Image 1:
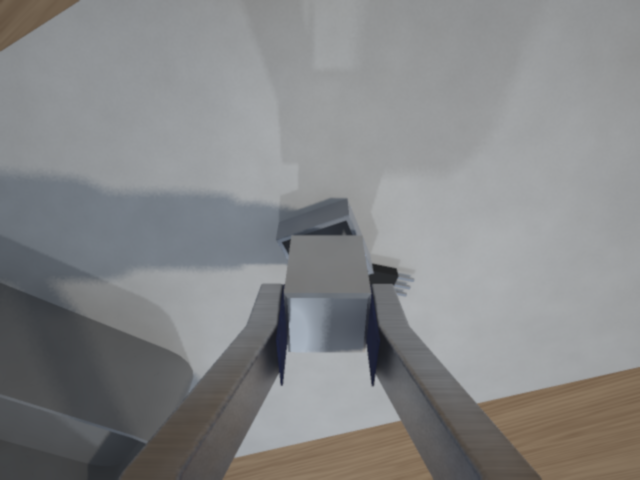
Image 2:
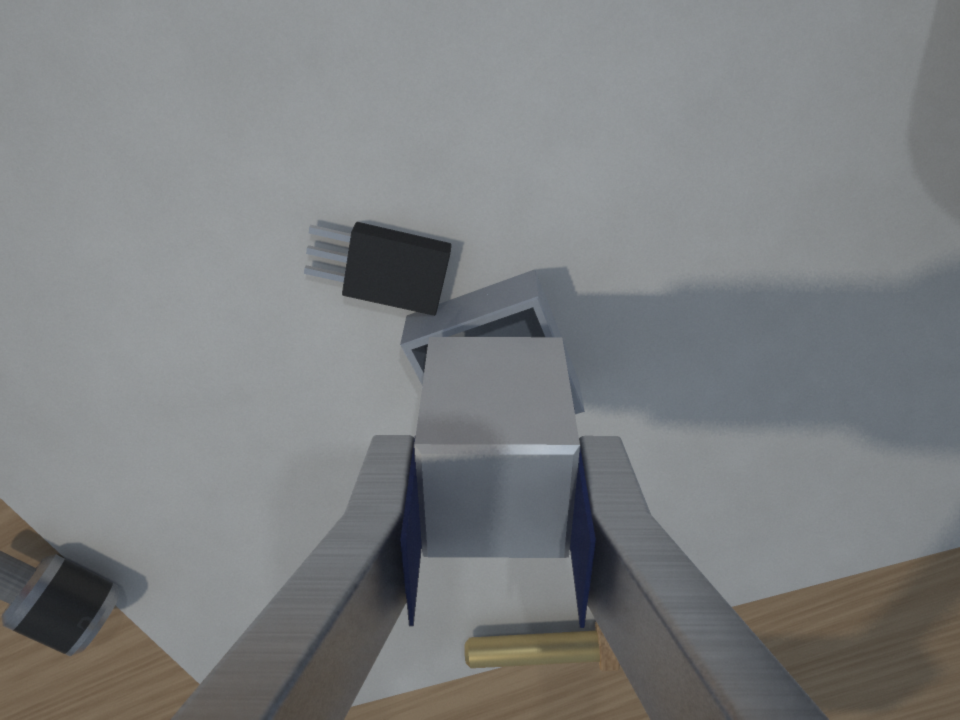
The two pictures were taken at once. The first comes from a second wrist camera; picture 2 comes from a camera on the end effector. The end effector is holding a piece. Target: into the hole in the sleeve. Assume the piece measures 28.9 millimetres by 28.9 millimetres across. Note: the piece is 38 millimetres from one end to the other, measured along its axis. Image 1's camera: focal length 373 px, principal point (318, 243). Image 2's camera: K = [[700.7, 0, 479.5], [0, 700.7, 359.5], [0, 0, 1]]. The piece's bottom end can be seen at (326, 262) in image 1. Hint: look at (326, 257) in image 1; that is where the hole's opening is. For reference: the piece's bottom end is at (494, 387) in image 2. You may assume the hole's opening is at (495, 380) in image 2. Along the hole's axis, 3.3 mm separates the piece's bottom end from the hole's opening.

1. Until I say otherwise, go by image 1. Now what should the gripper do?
Roll the piece 21.9° counterclockwise, as seen from its tail end. Then push it straight in.
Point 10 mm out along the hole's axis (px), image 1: (326, 271)
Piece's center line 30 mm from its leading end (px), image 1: (326, 310)
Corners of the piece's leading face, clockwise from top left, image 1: (294, 236), (358, 236), (355, 285), (296, 285)
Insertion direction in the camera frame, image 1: [0.01, -0.57, 0.82]
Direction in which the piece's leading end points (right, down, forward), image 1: [0.01, -0.55, 0.83]
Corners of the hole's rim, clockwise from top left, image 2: (411, 349), (533, 307), (574, 409), (461, 444)
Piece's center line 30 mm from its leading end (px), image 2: (496, 478)
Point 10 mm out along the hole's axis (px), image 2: (495, 404)
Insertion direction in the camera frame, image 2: [0.01, -0.53, 0.85]
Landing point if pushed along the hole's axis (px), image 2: (494, 380)
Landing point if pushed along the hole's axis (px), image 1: (326, 257)

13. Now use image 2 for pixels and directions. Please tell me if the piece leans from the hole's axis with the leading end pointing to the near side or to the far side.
Near side

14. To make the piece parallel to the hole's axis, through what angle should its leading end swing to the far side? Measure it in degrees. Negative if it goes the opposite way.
1.7
